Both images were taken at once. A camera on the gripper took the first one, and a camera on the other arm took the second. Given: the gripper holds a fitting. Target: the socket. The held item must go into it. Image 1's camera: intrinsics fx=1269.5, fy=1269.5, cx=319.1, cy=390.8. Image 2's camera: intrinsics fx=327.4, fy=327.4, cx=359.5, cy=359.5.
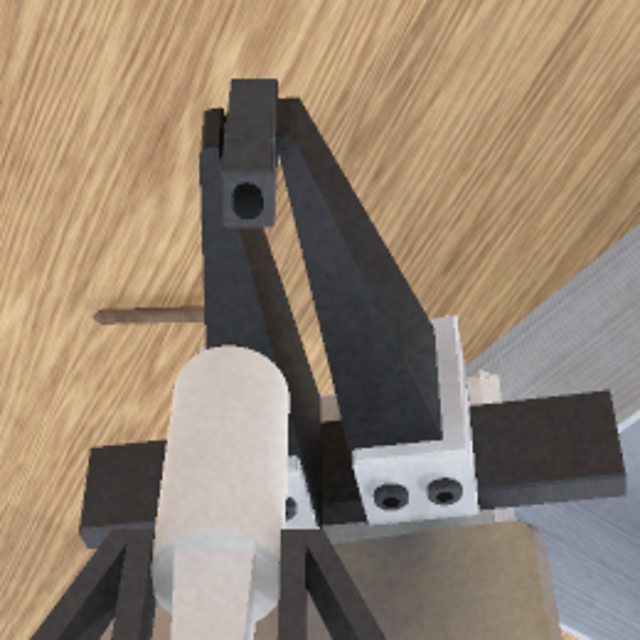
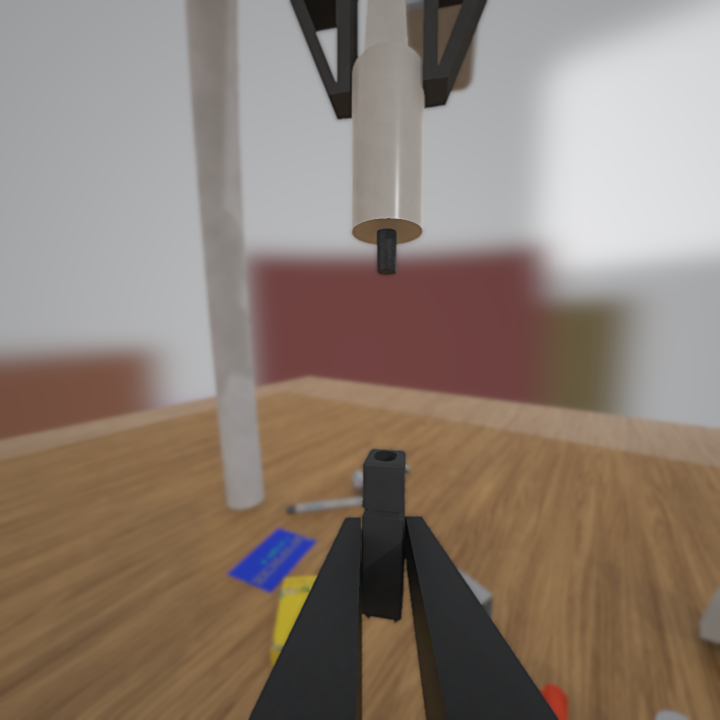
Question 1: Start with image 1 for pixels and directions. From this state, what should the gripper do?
It's lined up and straight, so guide it straight in.
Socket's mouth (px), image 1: [247, 201]
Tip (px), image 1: [234, 357]
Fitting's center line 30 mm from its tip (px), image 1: [215, 597]
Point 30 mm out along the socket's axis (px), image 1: [233, 369]
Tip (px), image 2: [386, 272]
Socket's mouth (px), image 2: [385, 455]
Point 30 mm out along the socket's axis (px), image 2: [386, 259]
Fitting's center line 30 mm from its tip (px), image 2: [388, 67]
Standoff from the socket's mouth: 28.1 mm
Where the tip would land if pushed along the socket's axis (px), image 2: [385, 455]
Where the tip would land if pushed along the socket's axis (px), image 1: [247, 201]
